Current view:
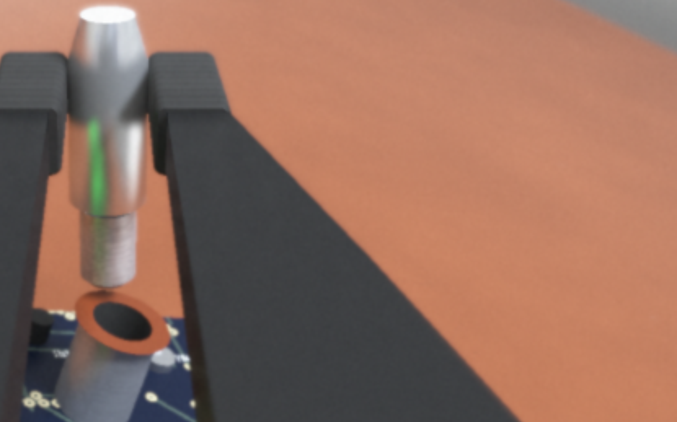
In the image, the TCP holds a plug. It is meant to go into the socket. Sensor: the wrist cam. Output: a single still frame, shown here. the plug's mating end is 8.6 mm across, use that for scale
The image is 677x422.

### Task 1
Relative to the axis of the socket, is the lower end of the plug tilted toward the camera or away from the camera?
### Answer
Away

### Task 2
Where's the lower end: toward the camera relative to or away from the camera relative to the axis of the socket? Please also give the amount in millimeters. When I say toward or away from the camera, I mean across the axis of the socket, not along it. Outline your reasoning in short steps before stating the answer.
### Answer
Lower end at (107, 278), socket at (122, 321)
Gap along the axis ≈ 2.2 mm
Pushed straight in, it lands at (103, 290)
Its miss has a component of 21.7 px away from the camera
Scale that way ≈ 3.5 px/mm
Offset = 21.7 / 3.5 = 6.2 mm
Answer: Away, 6.2 mm

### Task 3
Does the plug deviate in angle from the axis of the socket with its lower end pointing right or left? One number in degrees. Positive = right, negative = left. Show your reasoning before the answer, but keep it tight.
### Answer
Lower end at (107, 278)
30 mm back along its center line: (107, 98)
If it were straight, that would be at (169, 107)
The difference has a component of 60.8 px left
At about 6.82 px/mm, that's 60.8 / 6.82 = 8.9 mm
Its top leans asin(8.9 / 30) = 17° that way, so its lower end points right
Answer: +17

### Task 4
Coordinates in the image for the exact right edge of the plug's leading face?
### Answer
(126, 280)

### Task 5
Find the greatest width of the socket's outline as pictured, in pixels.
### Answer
63 px

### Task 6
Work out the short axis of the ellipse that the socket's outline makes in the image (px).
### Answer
34 px

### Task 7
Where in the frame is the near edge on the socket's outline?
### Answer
(116, 338)

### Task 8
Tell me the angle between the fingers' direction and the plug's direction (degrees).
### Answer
90°

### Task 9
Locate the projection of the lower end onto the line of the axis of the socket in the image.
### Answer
(126, 309)

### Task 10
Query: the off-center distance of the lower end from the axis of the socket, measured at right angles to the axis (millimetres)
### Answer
7.6 mm
